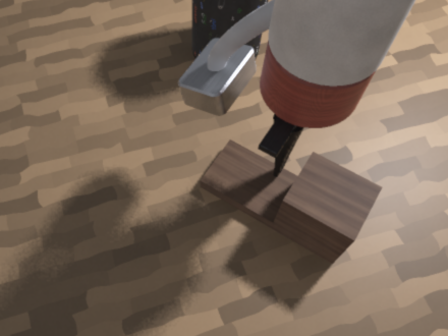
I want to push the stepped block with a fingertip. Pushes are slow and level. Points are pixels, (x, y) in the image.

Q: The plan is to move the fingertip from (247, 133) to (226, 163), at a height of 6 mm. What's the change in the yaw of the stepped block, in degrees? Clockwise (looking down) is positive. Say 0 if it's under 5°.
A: -16
